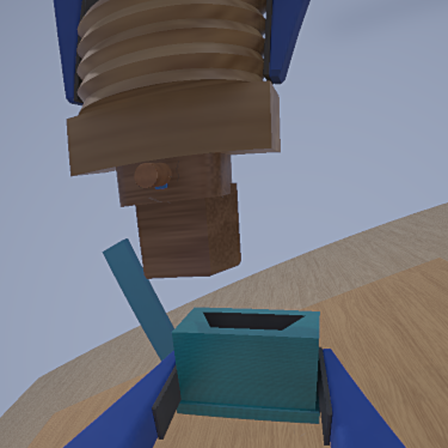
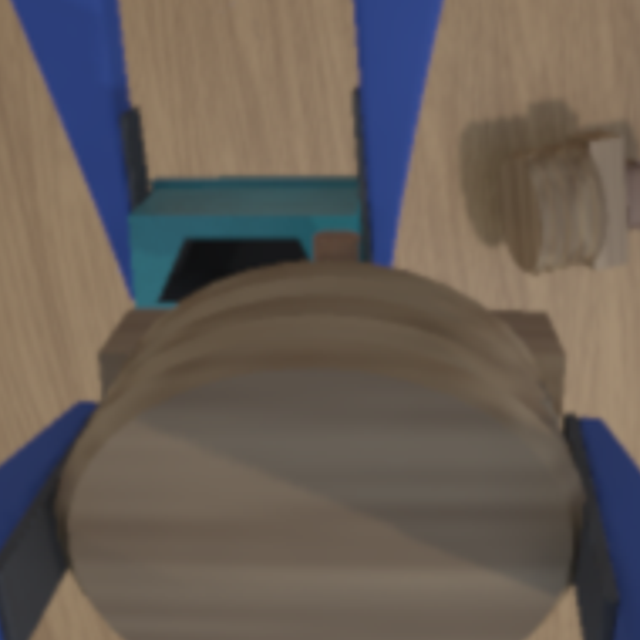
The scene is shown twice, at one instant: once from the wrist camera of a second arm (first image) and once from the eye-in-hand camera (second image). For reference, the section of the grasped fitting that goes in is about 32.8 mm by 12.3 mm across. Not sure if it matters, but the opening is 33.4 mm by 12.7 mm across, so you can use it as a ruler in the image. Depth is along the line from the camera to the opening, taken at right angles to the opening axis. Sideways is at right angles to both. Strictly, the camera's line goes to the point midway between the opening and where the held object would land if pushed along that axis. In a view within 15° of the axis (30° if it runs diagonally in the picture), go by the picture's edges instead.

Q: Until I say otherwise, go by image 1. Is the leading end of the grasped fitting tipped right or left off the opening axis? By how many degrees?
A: 2° right
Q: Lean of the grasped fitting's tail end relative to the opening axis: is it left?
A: yes
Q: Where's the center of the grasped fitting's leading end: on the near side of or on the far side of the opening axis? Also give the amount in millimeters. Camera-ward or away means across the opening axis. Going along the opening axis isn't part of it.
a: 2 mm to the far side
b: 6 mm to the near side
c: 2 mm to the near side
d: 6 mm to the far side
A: d
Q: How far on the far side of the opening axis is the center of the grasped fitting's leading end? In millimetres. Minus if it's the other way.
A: 6
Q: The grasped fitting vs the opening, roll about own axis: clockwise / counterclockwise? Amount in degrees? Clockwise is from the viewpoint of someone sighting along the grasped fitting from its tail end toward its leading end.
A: 0°
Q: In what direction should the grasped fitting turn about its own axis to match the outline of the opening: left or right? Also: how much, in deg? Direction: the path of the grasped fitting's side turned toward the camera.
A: 0°
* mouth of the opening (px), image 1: (249, 320)
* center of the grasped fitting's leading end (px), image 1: (184, 272)
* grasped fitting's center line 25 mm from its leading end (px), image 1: (176, 188)
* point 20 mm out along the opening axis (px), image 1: (247, 254)
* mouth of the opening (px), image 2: (242, 270)
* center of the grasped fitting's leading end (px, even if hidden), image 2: (344, 302)
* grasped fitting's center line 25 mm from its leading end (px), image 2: (338, 353)
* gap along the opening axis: 15 mm
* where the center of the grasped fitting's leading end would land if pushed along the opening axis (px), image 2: (349, 276)
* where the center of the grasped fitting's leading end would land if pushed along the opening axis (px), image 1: (188, 317)
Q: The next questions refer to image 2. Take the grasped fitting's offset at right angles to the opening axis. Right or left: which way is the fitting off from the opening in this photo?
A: It's off to the right.
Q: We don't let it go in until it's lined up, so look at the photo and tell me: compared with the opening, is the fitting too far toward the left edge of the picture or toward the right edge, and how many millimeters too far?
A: Toward the right edge, 19 mm
